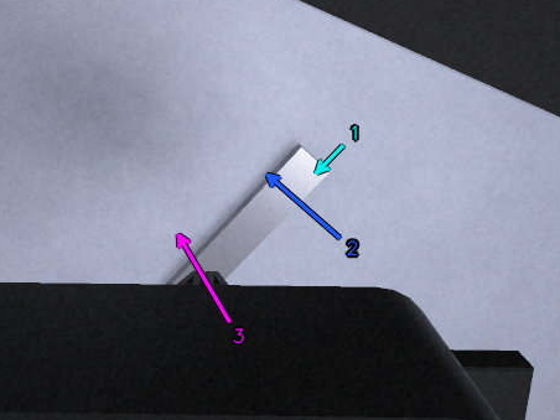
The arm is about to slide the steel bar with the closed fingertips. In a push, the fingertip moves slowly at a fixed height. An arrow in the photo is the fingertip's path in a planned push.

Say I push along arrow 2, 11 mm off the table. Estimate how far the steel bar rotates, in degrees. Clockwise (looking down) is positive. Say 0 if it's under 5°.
-21
